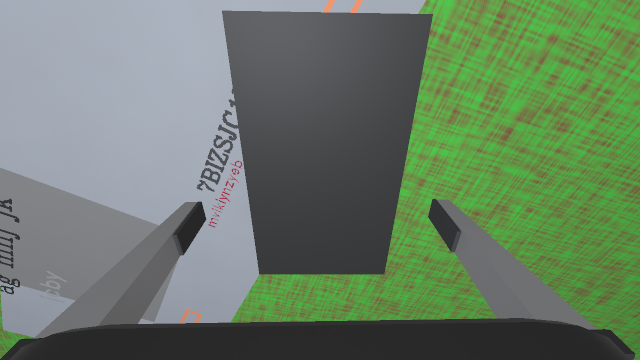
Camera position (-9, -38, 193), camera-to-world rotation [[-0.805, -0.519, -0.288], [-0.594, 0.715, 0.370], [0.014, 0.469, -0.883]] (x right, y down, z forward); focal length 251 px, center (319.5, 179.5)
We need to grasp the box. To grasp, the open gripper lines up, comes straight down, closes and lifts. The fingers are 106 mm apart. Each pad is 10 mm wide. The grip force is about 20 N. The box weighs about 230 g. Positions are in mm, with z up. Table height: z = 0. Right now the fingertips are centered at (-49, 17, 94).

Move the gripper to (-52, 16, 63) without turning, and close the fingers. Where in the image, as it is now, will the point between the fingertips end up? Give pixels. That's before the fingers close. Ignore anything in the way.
(322, 179)

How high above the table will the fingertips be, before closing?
63 mm

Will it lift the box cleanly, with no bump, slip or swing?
No

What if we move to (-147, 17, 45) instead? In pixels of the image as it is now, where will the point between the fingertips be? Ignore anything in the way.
(421, 234)

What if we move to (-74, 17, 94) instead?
(357, 233)

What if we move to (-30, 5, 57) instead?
(302, 141)

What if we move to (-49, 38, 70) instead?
(295, 210)

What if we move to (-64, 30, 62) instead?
(324, 204)

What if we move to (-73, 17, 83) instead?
(354, 219)

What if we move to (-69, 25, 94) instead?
(340, 238)

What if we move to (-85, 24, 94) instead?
(365, 251)
